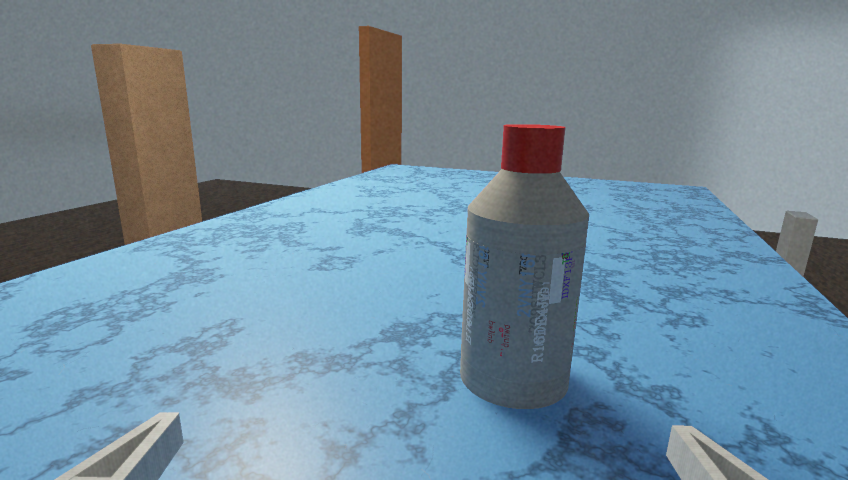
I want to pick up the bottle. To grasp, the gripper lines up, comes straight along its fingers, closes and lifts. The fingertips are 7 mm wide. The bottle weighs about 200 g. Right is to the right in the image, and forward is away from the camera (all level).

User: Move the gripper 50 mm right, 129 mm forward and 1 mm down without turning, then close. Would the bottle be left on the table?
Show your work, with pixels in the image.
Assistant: Open fingertips: [425, 246] and [640, 251]
Their height above the table: 78 mm
Way in: clear.
The fingers overlap it by 12 mm from their tips.
They meet a corner or a slope.
That's too steep for friction to hold.
Answer: Yes

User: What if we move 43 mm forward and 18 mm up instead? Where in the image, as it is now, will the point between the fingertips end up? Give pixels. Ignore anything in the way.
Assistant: [425, 274]

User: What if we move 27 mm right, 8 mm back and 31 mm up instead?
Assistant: [587, 312]

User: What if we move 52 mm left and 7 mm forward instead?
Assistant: [186, 407]

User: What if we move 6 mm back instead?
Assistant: [424, 453]

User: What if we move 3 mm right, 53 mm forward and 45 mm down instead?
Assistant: [431, 439]

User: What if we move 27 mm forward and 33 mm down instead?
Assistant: [421, 468]
